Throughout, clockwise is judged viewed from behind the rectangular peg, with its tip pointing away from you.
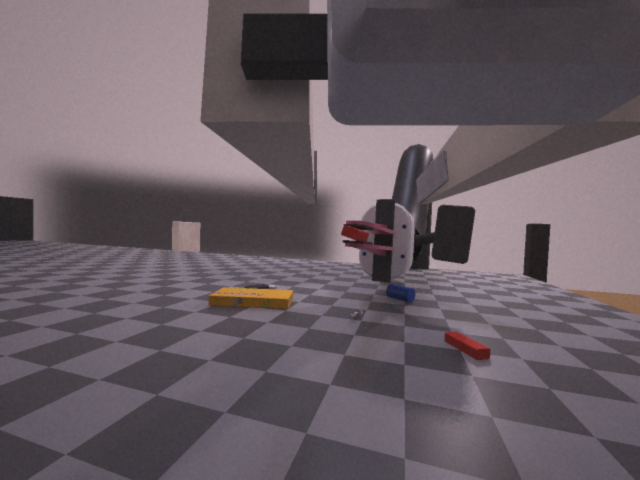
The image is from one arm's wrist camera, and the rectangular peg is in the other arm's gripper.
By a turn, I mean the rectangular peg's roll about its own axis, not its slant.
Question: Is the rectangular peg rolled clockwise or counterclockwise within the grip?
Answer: counterclockwise
